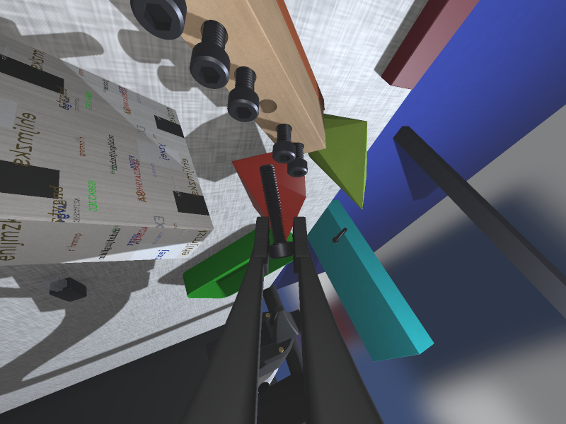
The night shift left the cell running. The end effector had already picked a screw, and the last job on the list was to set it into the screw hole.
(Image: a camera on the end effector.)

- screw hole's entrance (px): (267, 106)
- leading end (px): (266, 166)
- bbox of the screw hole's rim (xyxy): [257, 99, 276, 113]
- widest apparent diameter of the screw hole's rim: 19 px
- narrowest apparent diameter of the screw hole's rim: 14 px
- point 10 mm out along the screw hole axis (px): (267, 123)
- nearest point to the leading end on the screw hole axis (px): (266, 151)
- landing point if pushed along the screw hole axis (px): (267, 125)
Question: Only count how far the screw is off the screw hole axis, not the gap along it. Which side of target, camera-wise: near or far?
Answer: Far.
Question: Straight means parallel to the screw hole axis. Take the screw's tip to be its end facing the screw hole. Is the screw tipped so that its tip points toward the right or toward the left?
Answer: Its tip points toward the left.
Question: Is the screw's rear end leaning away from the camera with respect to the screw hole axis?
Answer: yes
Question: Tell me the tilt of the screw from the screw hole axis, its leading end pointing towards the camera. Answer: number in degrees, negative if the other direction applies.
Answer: 13.5
